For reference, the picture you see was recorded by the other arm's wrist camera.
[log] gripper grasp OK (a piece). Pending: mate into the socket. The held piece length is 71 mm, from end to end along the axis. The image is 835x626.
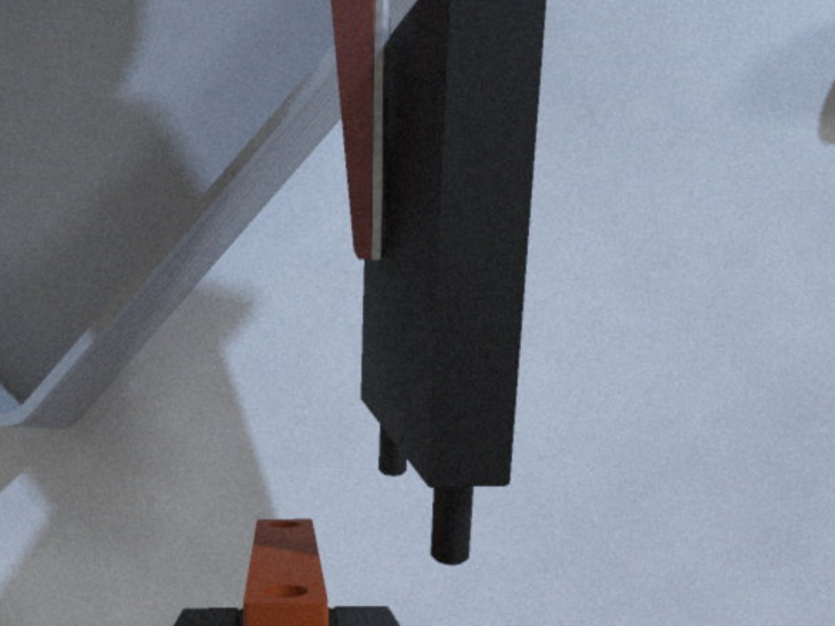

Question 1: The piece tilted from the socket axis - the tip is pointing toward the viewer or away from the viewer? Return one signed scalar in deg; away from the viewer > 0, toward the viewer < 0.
9
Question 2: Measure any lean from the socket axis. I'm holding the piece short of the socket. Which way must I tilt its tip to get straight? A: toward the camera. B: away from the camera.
A
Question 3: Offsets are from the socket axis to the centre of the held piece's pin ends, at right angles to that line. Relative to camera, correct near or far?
Near
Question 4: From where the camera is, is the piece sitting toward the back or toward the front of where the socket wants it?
back
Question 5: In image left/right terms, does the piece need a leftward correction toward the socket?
Yes
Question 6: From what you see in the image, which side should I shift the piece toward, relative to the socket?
The left
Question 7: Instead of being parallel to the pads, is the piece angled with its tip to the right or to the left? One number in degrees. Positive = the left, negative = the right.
0
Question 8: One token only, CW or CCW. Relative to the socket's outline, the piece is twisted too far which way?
CCW
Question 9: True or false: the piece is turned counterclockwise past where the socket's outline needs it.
True
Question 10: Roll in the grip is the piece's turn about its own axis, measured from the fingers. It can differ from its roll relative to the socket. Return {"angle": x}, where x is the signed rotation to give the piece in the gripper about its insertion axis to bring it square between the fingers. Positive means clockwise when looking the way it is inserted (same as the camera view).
{"angle": 19}
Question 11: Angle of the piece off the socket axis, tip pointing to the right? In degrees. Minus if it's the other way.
-1
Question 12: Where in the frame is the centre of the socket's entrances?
(285,552)
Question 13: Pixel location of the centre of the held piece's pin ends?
(416,509)
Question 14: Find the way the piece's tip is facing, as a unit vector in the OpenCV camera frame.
[0.00, 0.97, 0.25]
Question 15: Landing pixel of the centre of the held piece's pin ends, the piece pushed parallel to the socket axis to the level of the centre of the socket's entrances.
(416,532)
